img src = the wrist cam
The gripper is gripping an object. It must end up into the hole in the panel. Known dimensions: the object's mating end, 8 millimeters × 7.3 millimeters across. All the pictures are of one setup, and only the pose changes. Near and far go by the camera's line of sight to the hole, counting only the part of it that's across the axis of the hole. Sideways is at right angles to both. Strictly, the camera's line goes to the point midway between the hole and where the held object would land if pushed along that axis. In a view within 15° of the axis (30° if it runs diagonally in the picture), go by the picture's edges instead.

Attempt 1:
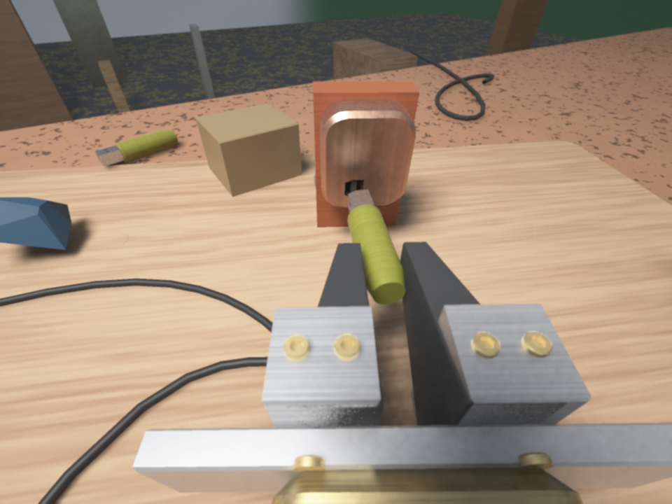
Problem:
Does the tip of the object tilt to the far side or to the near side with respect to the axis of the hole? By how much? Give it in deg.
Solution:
1.6 degrees to the far side
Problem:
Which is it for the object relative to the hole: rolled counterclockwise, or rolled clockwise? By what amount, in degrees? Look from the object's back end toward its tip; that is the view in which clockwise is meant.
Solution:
2.0 degrees counterclockwise
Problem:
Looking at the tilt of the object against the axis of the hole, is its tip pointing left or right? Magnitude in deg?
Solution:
3.8 degrees left
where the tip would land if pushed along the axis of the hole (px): (354, 182)

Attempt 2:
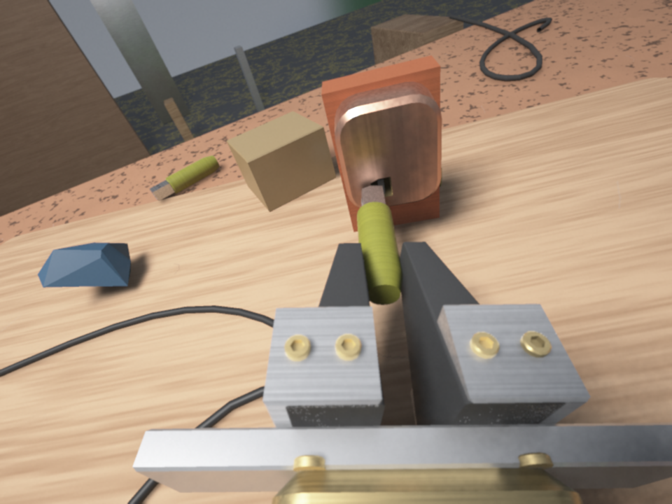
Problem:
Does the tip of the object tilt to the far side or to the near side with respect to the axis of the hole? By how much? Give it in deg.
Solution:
0.5 degrees to the far side
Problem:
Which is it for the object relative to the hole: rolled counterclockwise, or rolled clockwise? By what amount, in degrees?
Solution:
11.4 degrees clockwise
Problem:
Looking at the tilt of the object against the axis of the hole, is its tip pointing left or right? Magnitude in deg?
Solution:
0.6 degrees right
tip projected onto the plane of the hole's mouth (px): (370, 191)

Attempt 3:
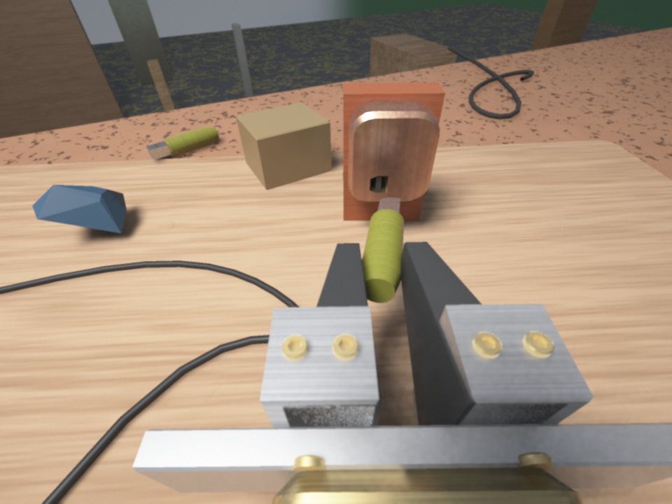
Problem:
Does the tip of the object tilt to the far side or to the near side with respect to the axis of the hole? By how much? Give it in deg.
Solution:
9.3 degrees to the far side
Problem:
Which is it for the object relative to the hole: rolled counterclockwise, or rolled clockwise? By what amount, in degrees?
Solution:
0.0 degrees
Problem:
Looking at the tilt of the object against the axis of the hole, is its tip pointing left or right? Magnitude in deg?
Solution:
7.5 degrees right
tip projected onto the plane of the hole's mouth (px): (384, 177)

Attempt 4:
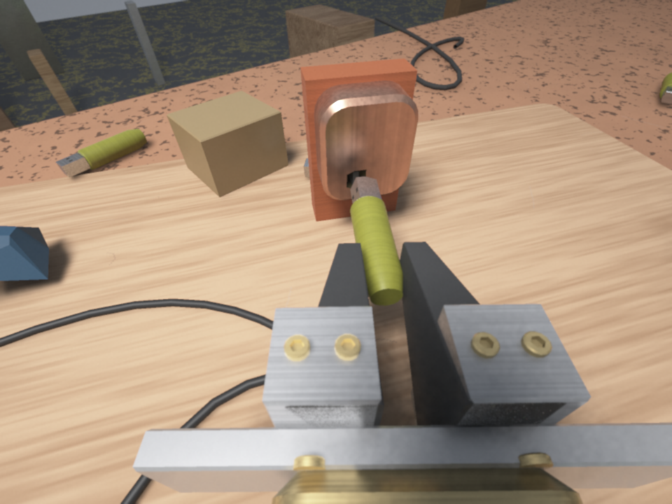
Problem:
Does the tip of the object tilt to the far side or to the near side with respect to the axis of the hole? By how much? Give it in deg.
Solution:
0.9 degrees to the near side
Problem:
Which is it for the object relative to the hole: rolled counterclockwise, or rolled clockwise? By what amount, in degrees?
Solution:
19.6 degrees clockwise
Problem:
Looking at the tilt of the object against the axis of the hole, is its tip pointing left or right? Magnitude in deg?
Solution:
7.1 degrees right
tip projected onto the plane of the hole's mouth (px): (356, 172)

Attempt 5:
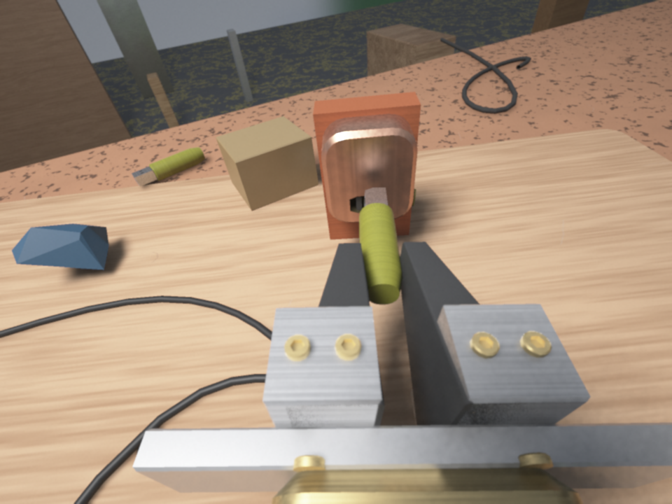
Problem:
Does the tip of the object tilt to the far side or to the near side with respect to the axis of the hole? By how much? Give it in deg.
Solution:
2.1 degrees to the far side
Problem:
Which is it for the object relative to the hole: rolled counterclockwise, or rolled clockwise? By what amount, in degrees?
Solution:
4.2 degrees clockwise
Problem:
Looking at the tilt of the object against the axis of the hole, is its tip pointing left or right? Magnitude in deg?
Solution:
1.5 degrees right
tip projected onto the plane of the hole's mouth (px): (373, 185)

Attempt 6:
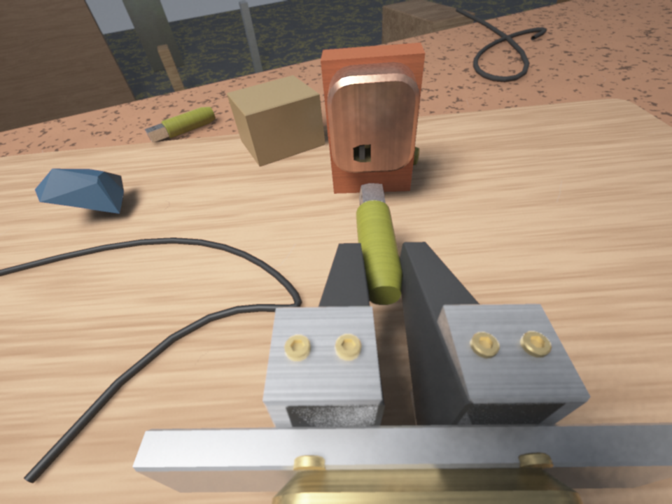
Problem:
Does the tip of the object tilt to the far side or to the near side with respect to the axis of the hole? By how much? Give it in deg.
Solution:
1.3 degrees to the far side
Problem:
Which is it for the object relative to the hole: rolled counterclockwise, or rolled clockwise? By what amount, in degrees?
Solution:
10.0 degrees clockwise
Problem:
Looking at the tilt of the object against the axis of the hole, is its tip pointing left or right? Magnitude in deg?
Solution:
3.4 degrees left
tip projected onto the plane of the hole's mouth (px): (368, 153)
